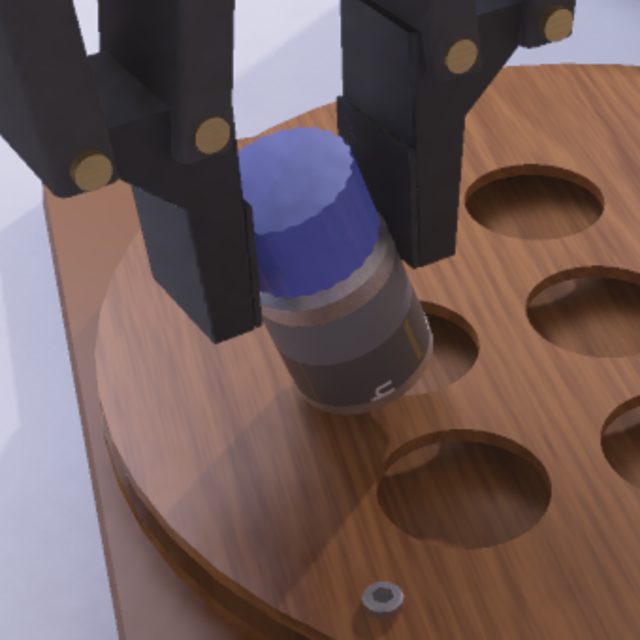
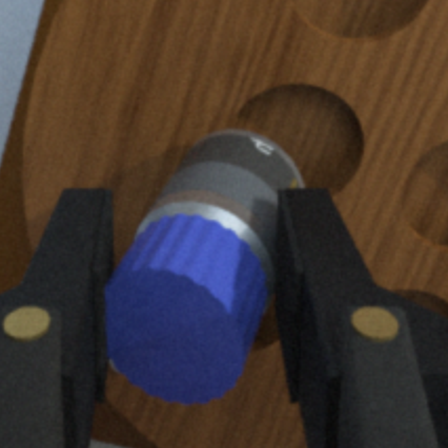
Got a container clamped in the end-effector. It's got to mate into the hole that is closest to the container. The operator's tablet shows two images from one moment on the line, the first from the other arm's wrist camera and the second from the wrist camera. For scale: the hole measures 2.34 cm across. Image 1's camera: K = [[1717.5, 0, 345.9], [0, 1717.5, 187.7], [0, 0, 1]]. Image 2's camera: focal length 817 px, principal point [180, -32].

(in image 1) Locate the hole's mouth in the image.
[400, 345]

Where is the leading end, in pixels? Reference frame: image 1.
[367, 365]

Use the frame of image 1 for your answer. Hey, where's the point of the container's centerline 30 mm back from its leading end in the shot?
[299, 220]

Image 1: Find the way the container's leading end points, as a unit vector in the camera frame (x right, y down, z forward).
[0.31, 0.70, 0.64]

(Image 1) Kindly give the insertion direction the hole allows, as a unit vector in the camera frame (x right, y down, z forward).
[0.03, 0.84, 0.54]

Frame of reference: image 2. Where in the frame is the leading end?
[244, 181]

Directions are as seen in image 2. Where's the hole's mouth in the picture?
[294, 147]

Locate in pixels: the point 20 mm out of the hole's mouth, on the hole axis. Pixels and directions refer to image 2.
[313, 217]

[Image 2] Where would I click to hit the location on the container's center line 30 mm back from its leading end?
[187, 297]

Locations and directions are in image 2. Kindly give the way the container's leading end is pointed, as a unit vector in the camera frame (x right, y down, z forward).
[0.32, -0.27, 0.91]

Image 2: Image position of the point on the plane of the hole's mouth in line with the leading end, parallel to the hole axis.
[243, 172]

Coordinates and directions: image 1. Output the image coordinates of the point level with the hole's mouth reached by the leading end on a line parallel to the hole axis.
[367, 381]

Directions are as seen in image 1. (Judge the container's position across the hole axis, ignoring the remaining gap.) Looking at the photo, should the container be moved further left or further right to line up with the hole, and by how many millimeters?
Further right, 5 mm

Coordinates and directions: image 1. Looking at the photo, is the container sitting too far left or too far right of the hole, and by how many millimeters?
Too far left, 5 mm

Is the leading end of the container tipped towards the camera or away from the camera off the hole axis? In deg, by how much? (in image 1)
away, 10 degrees

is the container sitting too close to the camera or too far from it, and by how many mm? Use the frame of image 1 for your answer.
too close to the camera, 8 mm
